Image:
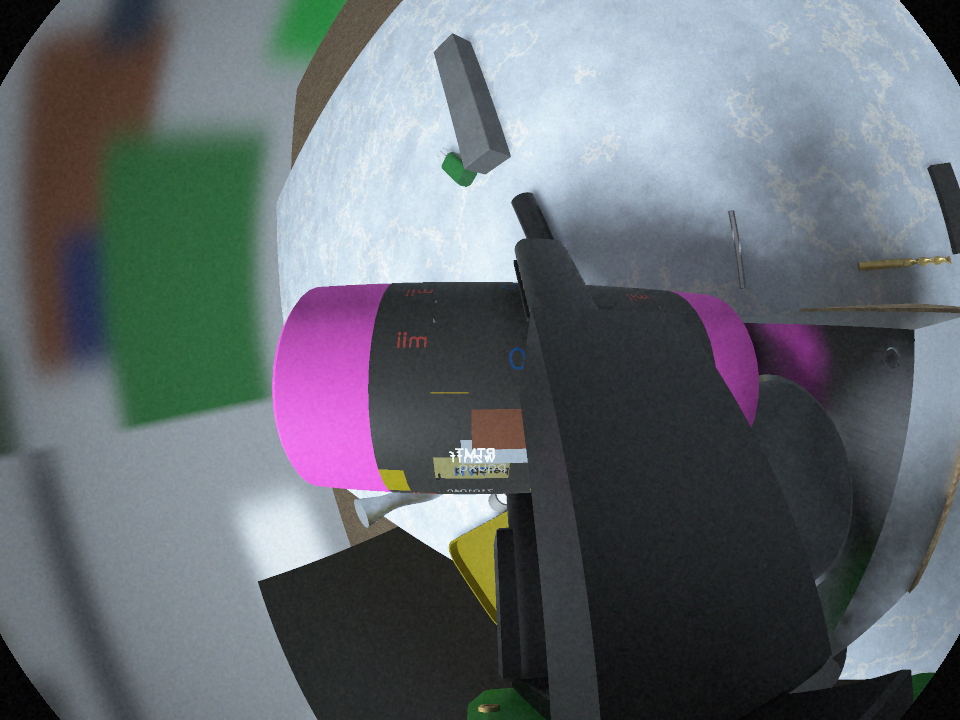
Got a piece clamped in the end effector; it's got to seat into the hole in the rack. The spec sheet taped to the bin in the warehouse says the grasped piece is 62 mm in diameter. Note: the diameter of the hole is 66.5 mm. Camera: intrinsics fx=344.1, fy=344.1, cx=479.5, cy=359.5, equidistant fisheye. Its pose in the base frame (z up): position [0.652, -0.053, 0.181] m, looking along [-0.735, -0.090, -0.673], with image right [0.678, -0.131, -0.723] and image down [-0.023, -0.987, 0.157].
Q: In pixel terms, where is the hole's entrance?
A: (767, 490)
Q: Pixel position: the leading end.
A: (701, 383)
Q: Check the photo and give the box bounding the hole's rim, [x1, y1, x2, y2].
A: [715, 381, 846, 591]
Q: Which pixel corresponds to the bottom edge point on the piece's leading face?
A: (712, 464)
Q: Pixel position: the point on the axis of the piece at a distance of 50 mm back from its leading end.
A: (571, 387)
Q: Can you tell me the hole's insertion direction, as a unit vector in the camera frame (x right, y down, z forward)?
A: [0.99, -0.12, -0.09]
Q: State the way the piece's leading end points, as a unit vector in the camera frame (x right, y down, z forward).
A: [1.00, 0.00, 0.03]
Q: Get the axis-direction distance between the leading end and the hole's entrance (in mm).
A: 7.1 mm
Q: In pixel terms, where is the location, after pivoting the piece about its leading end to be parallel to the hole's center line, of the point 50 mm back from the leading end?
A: (568, 404)
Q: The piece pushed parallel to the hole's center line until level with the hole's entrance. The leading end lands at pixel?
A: (716, 380)
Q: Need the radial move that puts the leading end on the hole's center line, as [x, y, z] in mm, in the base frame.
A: [22.7, -28.7, 24.8]
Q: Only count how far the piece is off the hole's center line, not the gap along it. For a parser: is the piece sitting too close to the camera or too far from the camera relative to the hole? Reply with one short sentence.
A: It is too far from the camera.
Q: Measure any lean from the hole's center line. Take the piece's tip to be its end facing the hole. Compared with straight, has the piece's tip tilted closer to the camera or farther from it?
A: Farther from the camera.
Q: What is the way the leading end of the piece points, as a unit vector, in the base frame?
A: [0.66, -0.13, -0.74]
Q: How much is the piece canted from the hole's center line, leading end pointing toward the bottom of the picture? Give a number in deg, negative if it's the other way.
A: 4.4
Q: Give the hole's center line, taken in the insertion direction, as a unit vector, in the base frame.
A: [0.74, 0.00, -0.67]
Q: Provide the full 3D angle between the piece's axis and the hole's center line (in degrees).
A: 9.7 degrees
